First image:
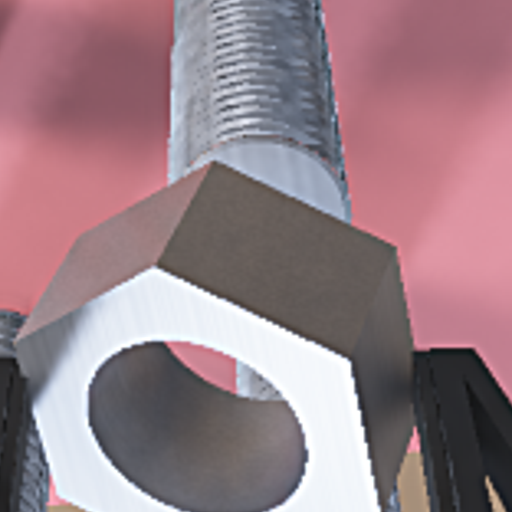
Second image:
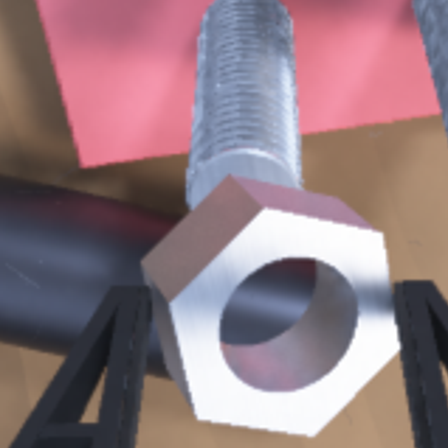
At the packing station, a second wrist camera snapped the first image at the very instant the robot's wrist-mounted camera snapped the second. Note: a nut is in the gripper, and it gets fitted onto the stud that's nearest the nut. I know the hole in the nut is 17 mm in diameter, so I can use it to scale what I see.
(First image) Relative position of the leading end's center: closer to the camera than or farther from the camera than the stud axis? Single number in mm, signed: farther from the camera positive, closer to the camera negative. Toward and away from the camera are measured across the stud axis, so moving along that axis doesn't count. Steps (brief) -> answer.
The first image: leading end at (251, 316), stud at (259, 220)
The second image: leading end at (252, 282), stud at (244, 199)
Let g be the gap along the axis, d the offset away from the first image's camera, and s the offset to the right in the first image
s ≈ -1.0 mm
In the first image it looks 7.3 mm out along the axis: 0.43 g + 0.9 d + 0.01 s = 7.3
In the second image it looks 10.1 mm out along the axis: 0.52 g - 0.85 d + 0.06 s = 10.1
Solving: g = 18.4 mm, d = -0.7 mm
=> -0.7
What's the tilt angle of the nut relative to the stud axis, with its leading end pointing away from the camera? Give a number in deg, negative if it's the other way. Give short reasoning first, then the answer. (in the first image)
Leading end at (251, 316)
10 mm back along its center line: (211, 399)
If it were straight, that would be at (254, 381)
The difference has a component of 21.6 px farther from the camera
At about 11.93 px/mm, that's 21.6 / 11.93 = 1.8 mm
Its tail end leans asin(1.8 / 10) = 10° that way, so its leading end points closer to the camera
=> -10
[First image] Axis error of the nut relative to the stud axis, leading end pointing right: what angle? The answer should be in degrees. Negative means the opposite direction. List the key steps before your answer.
Leading end at (251, 316)
10 mm back along its center line: (211, 399)
If it were straight, that would be at (254, 381)
The difference has a component of 44.6 px left
At about 13.65 px/mm, that's 44.6 / 13.65 = 3.3 mm
Its tail end leans asin(3.3 / 10) = 19° that way, so its leading end points right
=> 19
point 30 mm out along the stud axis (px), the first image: (270, 400)
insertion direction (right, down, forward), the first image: [-0.01, -0.38, 0.93]
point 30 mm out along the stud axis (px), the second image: (242, 334)
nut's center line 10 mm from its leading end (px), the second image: (279, 313)
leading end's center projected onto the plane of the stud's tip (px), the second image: (252, 204)
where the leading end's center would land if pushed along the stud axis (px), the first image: (247, 213)
